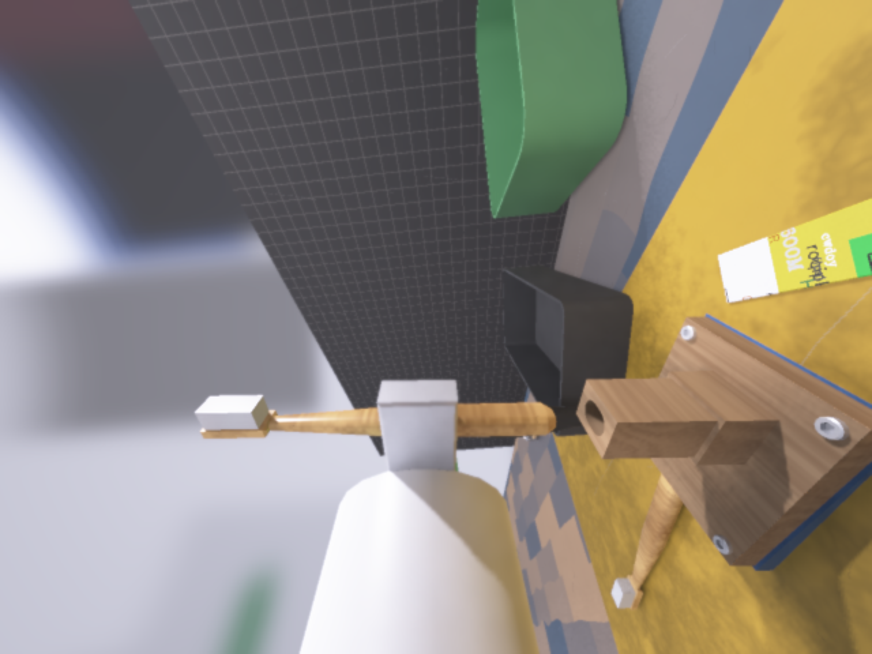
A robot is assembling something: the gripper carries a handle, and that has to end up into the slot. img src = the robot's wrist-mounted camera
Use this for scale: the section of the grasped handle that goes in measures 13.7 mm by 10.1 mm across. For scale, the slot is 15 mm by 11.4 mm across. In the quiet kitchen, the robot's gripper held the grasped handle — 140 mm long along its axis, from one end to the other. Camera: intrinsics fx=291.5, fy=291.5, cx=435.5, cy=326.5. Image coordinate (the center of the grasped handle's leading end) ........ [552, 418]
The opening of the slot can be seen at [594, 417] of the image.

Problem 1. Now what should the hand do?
It's lined up and straight, so push it straight in.
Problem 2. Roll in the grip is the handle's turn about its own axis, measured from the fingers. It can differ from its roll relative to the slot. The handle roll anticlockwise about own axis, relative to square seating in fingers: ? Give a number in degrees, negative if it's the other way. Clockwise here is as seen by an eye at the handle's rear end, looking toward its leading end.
0
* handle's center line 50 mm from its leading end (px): [429, 420]
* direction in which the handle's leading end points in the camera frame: [1.00, -0.02, 0.00]
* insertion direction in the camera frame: [1.00, -0.02, 0.00]
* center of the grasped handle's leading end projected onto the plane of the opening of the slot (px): [594, 417]
